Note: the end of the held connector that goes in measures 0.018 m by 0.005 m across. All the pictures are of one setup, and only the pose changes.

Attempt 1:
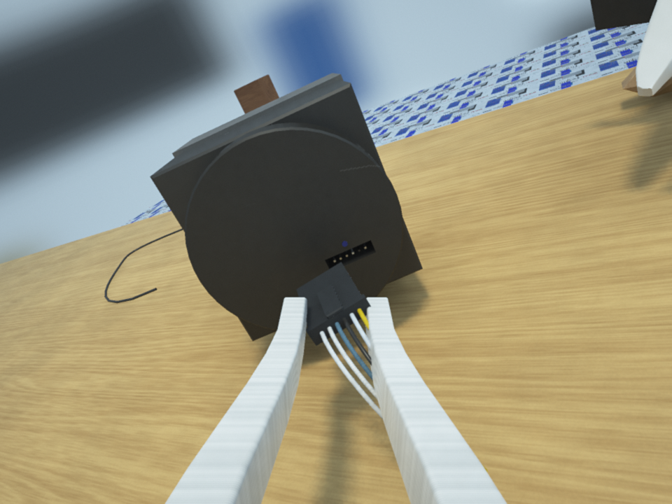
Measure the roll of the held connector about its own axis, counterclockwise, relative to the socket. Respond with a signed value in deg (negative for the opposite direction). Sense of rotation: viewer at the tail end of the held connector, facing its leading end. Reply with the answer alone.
+5
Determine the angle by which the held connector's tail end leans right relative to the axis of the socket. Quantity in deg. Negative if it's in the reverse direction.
+7
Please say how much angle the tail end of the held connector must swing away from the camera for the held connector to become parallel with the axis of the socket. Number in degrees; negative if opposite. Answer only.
0
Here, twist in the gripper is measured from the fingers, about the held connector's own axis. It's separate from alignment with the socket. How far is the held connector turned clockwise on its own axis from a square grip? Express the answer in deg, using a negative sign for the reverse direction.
-29
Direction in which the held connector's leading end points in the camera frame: [-0.22, -0.35, 0.91]
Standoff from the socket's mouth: 11.6 mm

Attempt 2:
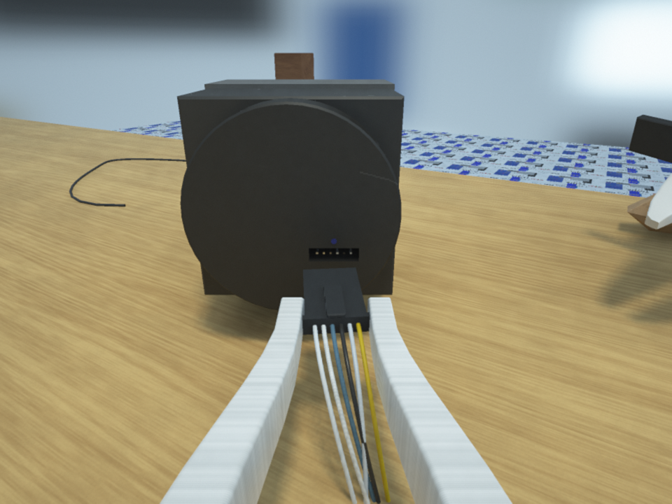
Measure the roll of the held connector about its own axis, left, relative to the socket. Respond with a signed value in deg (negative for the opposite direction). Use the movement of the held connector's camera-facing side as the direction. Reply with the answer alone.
0
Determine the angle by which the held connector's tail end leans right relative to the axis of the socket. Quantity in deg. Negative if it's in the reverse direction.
+5
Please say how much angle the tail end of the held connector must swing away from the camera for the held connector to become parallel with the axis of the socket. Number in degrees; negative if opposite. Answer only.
-4
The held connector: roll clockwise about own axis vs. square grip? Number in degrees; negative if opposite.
0
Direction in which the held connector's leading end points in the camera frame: [-0.09, -0.47, 0.88]
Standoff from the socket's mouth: 11.9 mm

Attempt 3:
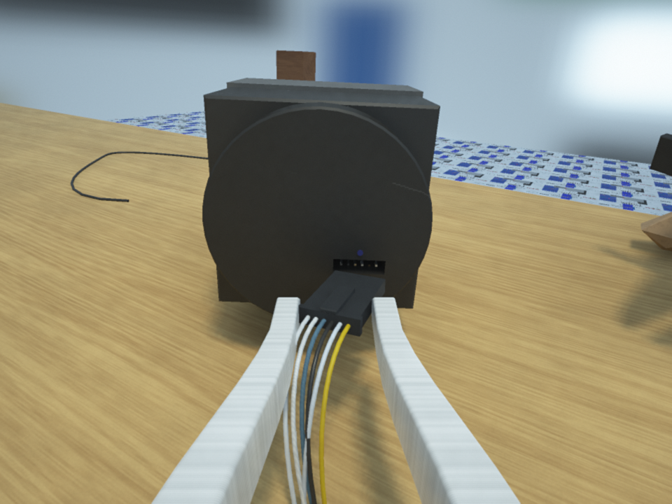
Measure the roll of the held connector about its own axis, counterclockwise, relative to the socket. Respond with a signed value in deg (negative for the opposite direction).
+3
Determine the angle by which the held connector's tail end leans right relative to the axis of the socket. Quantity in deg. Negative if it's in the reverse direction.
-22
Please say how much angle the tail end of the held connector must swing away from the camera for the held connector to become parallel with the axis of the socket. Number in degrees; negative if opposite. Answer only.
+4
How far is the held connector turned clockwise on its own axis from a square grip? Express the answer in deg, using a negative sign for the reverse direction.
0
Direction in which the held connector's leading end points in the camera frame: [0.37, -0.36, 0.86]
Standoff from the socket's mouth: 6.0 mm

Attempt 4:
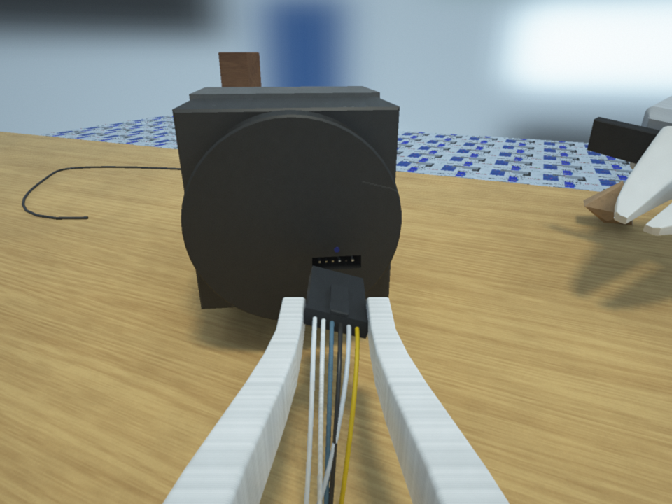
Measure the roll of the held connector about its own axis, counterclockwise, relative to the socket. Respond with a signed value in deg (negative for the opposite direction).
-16
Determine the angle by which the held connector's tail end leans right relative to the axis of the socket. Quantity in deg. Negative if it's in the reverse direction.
-7
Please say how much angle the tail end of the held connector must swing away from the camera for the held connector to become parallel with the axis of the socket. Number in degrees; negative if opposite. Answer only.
+2
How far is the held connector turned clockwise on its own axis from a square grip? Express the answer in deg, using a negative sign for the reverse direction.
+16
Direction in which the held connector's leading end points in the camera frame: [0.00, -0.41, 0.91]
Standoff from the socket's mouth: 12.8 mm

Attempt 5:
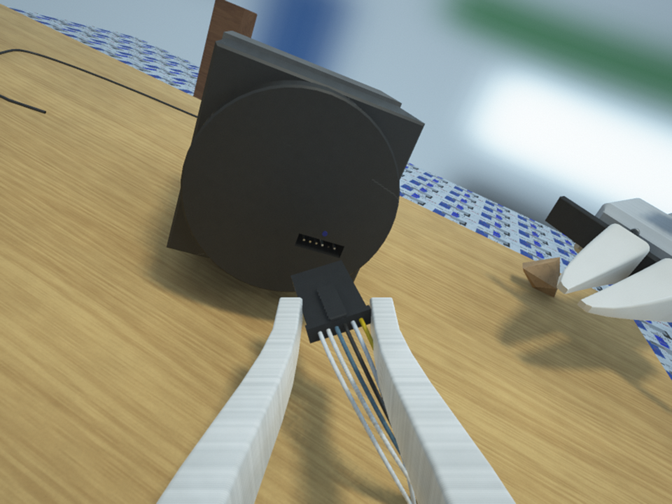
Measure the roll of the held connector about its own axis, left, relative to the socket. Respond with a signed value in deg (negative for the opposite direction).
+32
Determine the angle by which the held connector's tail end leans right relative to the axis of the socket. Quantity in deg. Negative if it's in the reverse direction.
+8
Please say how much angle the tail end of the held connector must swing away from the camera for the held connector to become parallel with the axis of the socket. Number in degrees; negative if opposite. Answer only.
-5
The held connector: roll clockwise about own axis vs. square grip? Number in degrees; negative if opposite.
-10
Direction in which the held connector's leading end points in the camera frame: [-0.27, -0.50, 0.82]
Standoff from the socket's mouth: 19.2 mm

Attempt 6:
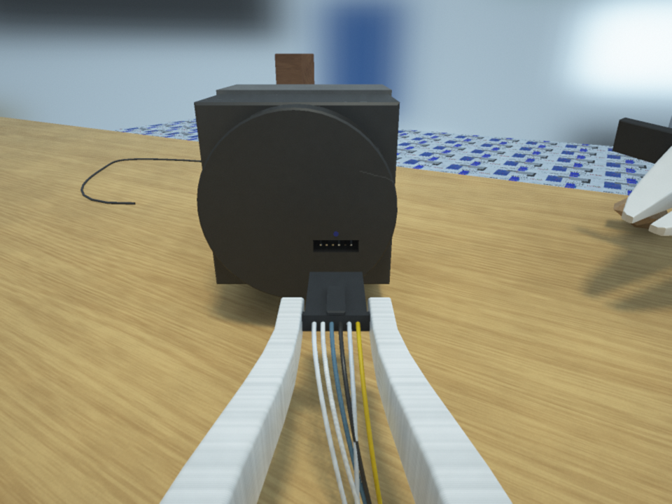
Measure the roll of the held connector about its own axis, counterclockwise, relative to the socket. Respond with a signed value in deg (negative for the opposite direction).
0
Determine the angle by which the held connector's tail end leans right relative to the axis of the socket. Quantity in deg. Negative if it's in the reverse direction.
0
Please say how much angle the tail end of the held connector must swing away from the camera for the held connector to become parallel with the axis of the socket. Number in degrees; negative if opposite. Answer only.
0
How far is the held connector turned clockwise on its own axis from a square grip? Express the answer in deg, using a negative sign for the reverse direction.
0
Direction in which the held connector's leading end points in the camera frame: [0.00, -0.41, 0.91]
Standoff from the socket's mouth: 27.5 mm

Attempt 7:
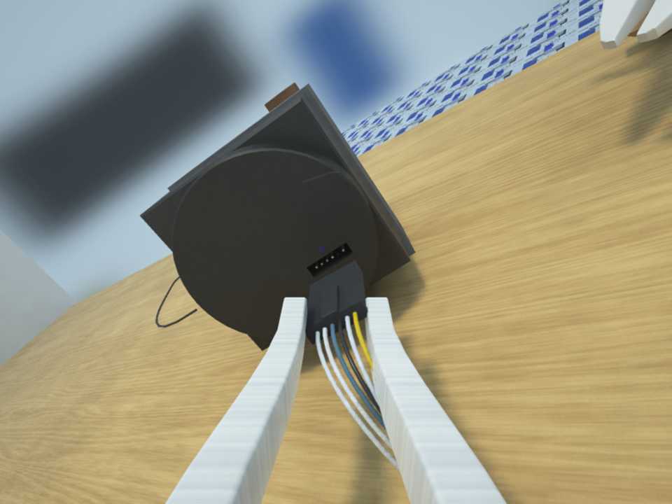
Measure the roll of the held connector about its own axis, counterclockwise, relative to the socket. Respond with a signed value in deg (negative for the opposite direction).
-3
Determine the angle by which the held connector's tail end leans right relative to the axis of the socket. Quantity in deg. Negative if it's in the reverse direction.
-2
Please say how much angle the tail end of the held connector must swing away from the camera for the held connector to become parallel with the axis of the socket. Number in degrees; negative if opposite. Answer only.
-1
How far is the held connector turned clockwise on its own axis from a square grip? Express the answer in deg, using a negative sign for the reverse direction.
-31
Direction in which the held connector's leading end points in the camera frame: [0.00, -0.41, 0.91]
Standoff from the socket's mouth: 17.6 mm

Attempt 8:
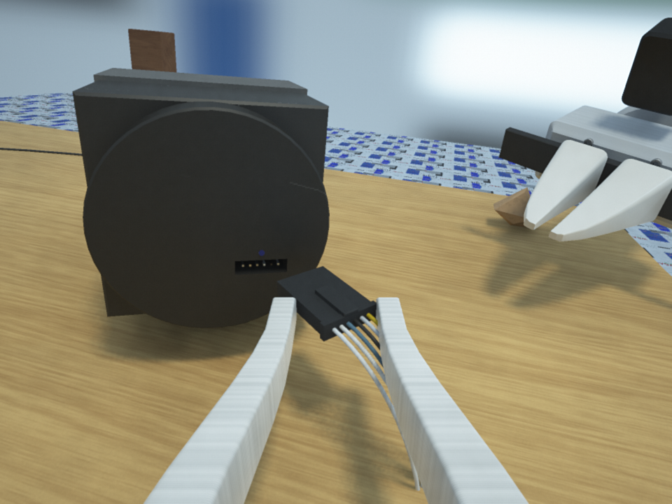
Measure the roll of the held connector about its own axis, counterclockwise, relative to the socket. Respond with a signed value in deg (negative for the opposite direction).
+5
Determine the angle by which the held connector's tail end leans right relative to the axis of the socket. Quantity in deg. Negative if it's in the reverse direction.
+18
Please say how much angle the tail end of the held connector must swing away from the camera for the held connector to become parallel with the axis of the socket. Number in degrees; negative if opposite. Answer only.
-7
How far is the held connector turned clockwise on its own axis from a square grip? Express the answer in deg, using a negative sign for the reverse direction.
+2
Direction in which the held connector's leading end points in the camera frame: [-0.58, -0.39, 0.71]
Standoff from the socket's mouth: 12.2 mm
